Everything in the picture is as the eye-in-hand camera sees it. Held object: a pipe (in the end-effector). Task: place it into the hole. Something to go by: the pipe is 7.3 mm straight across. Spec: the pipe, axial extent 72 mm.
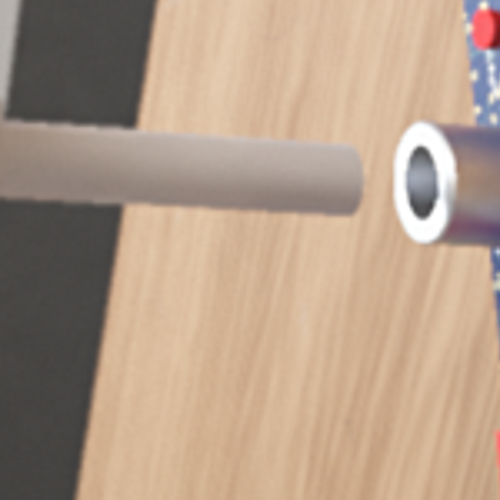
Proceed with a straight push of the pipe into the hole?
Yes. It's lined up and straight, so slide it straight in.
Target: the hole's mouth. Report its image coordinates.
(421, 182)
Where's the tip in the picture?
(348, 180)
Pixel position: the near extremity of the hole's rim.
(440, 183)
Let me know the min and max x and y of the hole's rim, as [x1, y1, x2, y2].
[403, 142, 440, 222]
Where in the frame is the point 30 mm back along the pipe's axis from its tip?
(65, 162)
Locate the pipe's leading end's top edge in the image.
(349, 144)
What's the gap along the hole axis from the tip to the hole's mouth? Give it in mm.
8 mm
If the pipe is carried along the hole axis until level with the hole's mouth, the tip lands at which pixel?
(421, 184)
